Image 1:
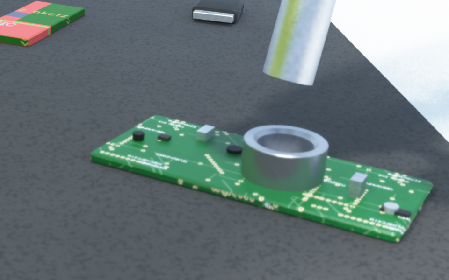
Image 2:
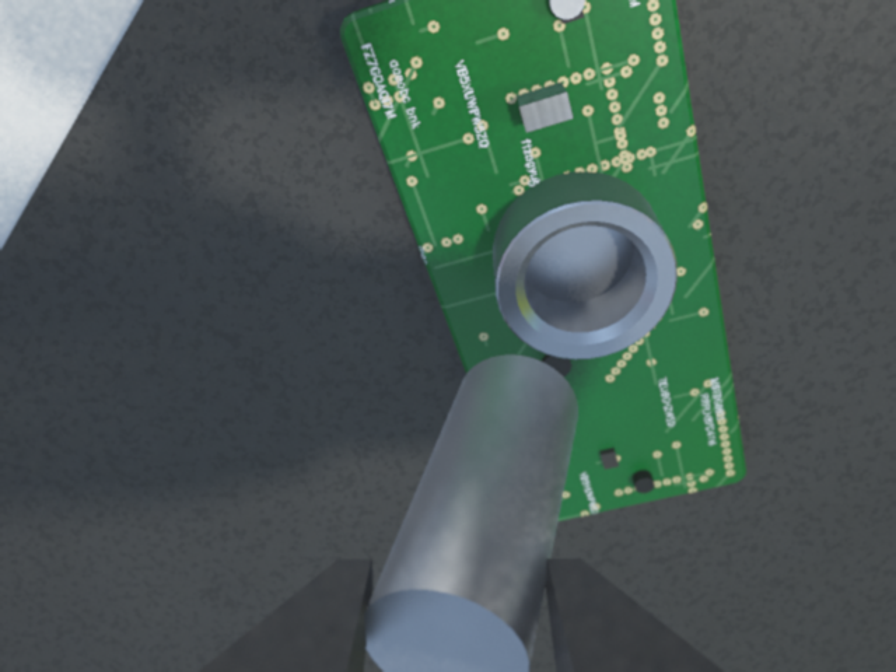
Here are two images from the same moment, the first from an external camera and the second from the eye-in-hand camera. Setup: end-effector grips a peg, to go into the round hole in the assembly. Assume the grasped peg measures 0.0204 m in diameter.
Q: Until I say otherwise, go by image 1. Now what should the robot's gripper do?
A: Tilt the peg's back end 8.9 deg to the left and 11.2 deg nearer to the camera, pivoting on its leading end. Move the peg 2 mm to the right and 18 mm nearer to the camera. Then guide it straight in.
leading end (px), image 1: [287, 77]
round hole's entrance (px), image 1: [286, 140]
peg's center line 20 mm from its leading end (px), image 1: [301, 28]
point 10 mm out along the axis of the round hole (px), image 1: [289, 115]
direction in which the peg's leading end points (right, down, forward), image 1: [-0.25, 0.95, 0.19]
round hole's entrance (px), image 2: [586, 286]
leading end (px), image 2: [517, 406]
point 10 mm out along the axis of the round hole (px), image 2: [594, 314]
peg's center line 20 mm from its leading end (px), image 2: [493, 485]
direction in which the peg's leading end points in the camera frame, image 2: [0.25, -0.52, 0.82]
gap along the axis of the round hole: 19 mm
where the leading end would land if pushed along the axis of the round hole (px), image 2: [510, 343]
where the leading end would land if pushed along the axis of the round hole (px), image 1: [282, 123]

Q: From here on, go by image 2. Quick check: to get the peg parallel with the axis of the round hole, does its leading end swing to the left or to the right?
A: left
